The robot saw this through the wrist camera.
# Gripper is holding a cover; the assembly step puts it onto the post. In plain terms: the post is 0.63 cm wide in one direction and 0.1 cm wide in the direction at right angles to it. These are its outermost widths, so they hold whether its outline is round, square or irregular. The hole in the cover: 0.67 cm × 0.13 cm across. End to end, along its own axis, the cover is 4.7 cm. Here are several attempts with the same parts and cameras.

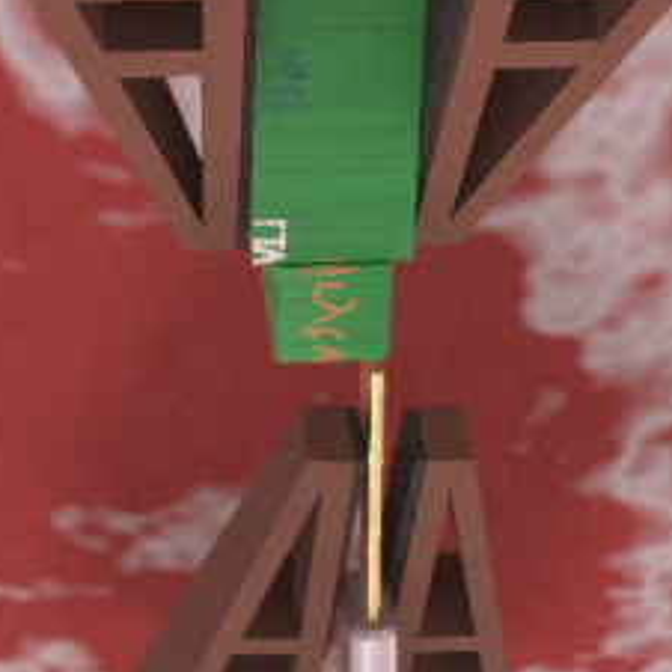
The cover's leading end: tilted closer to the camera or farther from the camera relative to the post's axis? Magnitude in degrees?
5° closer

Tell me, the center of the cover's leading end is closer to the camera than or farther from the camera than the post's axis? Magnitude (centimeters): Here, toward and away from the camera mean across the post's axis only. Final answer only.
0.1 cm farther

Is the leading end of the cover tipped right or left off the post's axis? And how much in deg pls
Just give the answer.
1° left
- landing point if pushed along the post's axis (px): (323, 346)

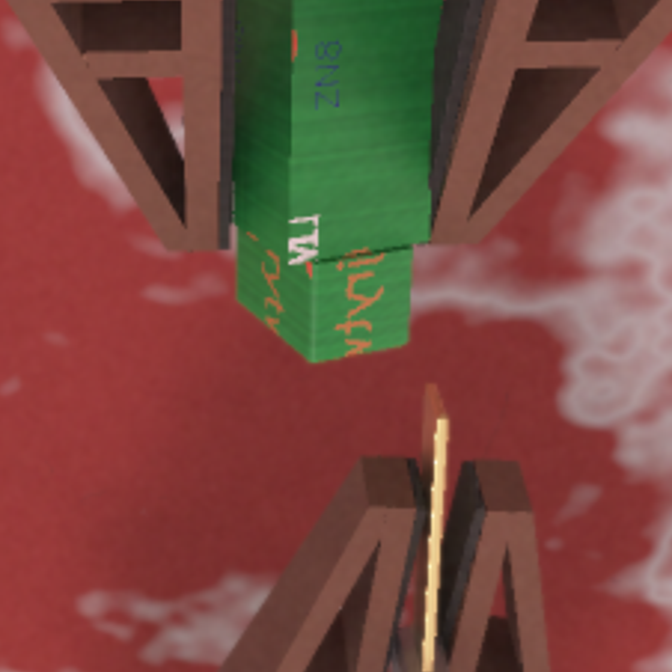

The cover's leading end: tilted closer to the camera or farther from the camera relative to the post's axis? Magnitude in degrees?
3° closer

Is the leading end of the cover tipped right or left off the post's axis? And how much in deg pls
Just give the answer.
0°
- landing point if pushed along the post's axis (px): (317, 400)

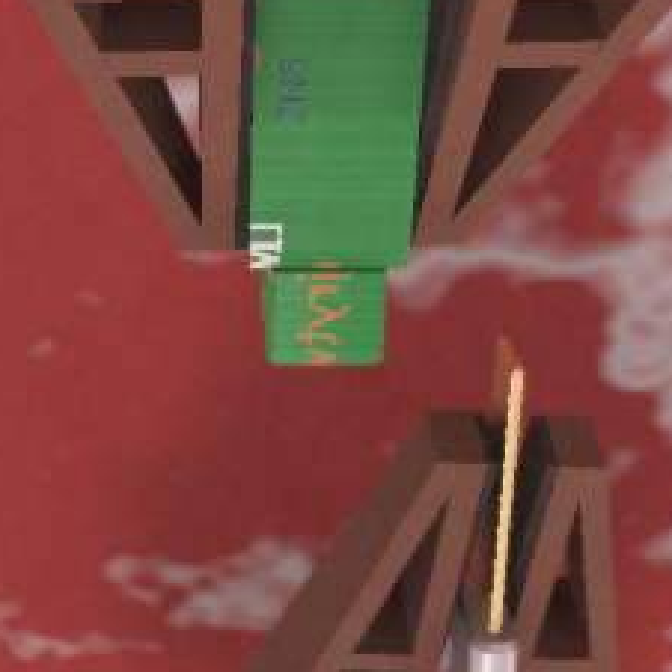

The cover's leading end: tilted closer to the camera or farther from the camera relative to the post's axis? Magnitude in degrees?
2° farther

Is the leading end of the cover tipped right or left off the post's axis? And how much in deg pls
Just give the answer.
1° left
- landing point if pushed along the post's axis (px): (317, 341)

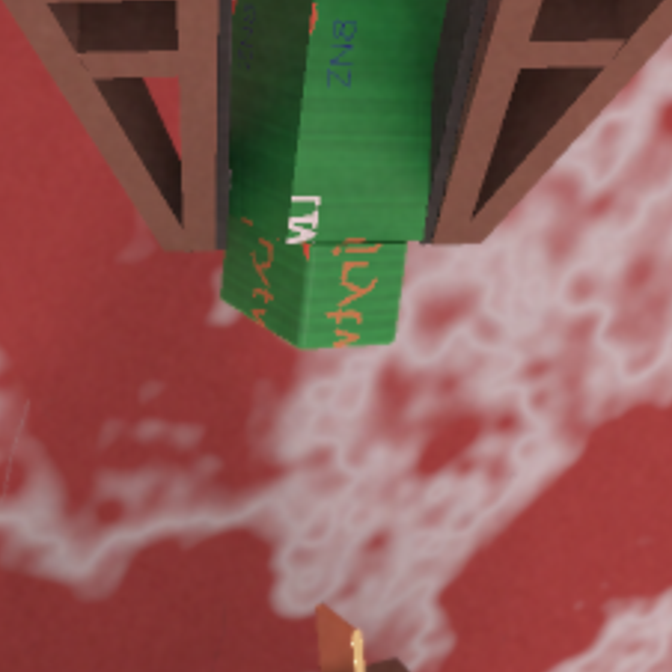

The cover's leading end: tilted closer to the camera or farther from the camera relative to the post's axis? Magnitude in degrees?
2° closer

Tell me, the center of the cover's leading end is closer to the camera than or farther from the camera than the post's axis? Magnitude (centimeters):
0.2 cm farther

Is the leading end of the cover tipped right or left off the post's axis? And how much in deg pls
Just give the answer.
11° left
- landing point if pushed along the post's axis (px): (327, 608)

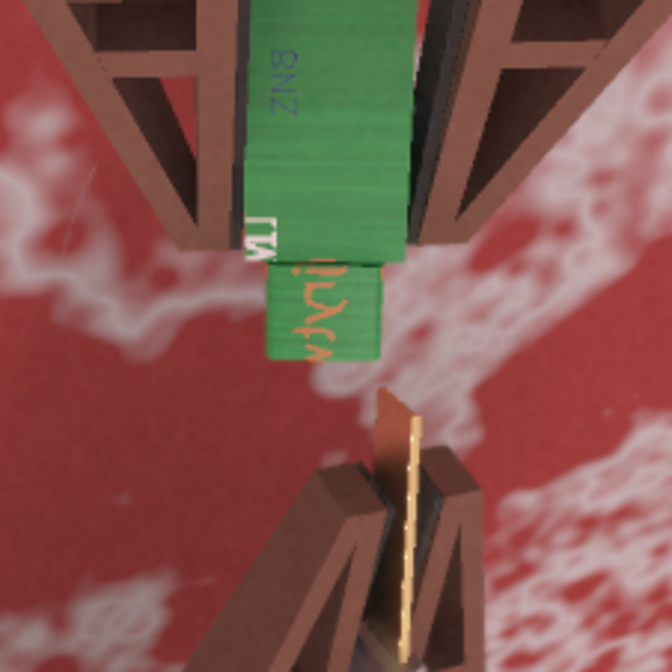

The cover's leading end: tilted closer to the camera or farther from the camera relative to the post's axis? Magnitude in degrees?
0°

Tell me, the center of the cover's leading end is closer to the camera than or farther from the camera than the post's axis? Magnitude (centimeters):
0.4 cm closer

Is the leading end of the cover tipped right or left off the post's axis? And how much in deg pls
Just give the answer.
0°
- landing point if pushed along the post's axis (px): (321, 419)

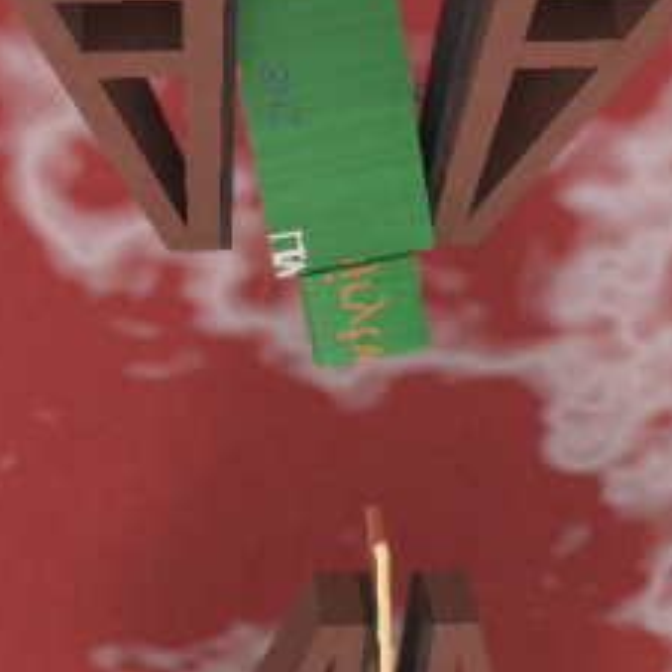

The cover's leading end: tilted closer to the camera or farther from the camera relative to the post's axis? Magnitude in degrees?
1° farther

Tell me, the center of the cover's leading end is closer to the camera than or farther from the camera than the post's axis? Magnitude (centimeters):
0.1 cm farther

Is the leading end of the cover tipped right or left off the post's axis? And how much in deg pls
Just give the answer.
7° right
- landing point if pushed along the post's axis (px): (369, 516)

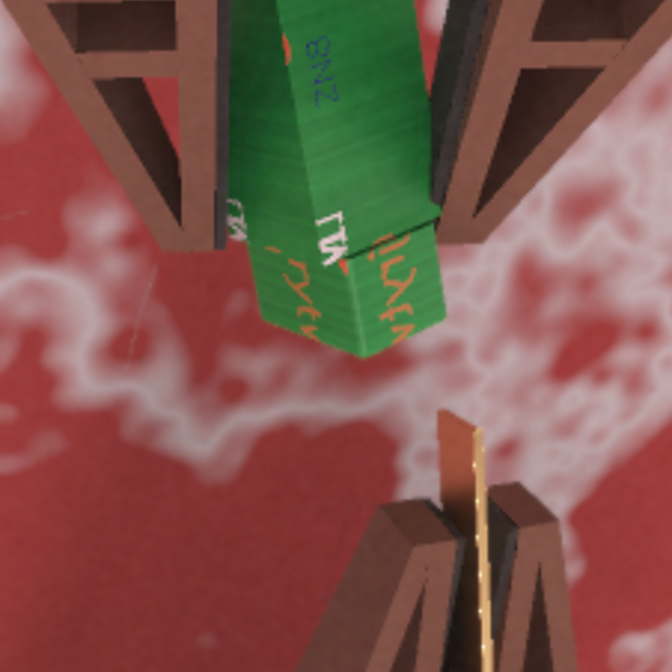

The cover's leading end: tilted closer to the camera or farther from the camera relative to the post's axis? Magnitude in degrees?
6° farther

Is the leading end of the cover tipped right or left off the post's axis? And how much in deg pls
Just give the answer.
6° right
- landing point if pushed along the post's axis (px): (358, 423)

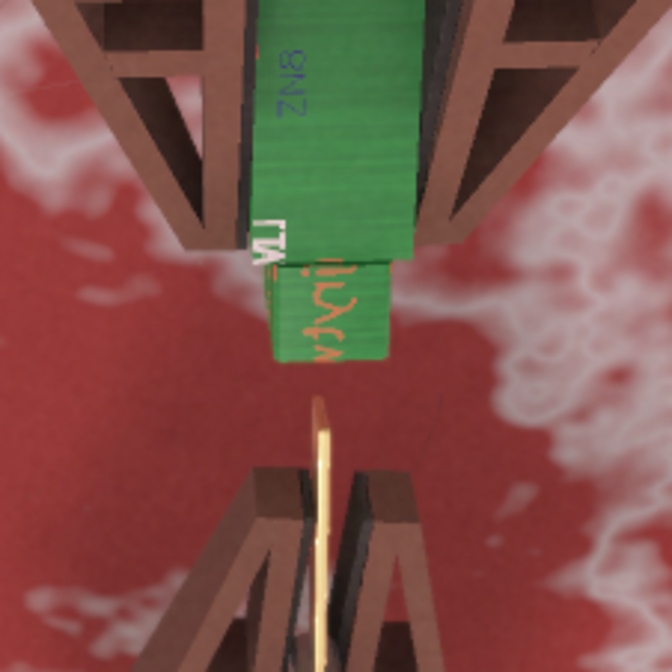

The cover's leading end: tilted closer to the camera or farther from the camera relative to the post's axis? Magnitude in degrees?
0°

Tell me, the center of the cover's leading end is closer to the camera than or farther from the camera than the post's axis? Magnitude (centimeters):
0.0 cm

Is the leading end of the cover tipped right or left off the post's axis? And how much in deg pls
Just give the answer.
0°
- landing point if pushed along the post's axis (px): (321, 411)
